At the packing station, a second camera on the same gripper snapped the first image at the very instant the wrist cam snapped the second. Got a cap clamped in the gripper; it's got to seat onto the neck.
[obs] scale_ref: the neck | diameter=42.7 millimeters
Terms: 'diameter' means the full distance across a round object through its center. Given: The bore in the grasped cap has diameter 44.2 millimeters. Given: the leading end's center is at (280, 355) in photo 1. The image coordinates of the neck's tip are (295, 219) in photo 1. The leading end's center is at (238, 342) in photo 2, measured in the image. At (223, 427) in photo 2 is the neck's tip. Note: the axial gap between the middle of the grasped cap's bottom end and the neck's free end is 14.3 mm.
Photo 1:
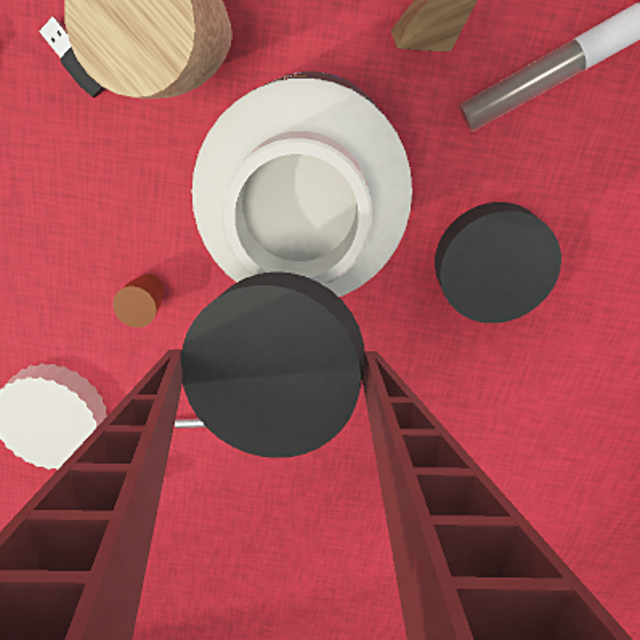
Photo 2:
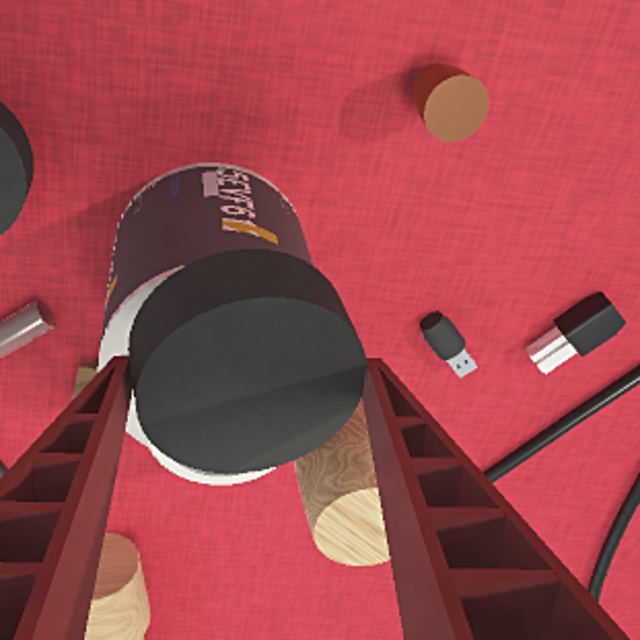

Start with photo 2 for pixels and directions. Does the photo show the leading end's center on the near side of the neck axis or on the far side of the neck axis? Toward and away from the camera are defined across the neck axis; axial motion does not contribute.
near side

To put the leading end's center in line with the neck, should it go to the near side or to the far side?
far side

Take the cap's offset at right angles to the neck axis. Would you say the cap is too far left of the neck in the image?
No

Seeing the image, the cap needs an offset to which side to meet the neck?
The left

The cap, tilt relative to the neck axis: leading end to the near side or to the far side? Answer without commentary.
near side

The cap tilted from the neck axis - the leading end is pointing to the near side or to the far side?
near side

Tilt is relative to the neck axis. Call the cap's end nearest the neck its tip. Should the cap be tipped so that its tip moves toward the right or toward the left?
Its tip should move toward the right.
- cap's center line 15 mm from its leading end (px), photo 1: (269, 373)
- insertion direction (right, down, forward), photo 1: [0.10, -0.48, 0.87]
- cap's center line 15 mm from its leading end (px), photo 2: (251, 387)
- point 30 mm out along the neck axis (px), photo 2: (230, 508)
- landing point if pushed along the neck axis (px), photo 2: (234, 310)
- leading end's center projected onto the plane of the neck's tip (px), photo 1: (283, 335)

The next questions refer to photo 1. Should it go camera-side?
Yes.

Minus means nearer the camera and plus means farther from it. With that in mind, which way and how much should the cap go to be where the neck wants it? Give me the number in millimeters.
-35.8 mm
